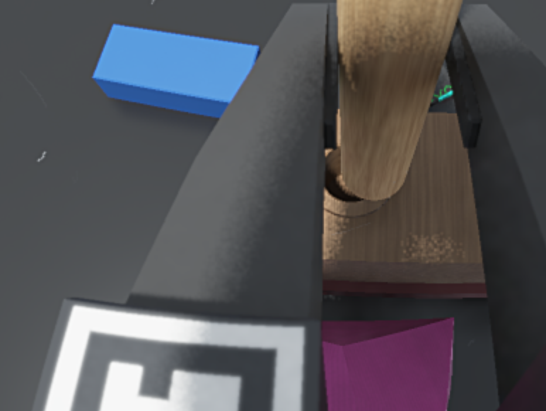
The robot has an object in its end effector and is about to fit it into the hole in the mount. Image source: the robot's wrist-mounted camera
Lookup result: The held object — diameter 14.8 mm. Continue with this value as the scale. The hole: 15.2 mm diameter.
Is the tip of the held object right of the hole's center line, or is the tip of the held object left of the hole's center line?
Right
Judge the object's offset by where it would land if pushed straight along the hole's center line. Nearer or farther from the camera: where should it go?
farther
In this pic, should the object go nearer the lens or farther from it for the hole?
Farther
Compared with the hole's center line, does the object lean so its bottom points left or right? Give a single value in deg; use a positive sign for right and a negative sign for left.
0
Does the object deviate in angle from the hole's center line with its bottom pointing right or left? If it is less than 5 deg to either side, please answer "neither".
neither
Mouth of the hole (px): (351, 171)
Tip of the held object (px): (373, 168)
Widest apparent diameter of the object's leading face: 66 px
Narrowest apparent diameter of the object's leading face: 62 px
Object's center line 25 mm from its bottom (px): (380, 128)
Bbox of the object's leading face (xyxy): [341, 138, 406, 200]
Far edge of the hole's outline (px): (354, 143)
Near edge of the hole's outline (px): (348, 201)
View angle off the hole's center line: 17 deg
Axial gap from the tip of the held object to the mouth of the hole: 11.5 mm
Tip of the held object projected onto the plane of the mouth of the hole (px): (371, 182)
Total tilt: 0 deg
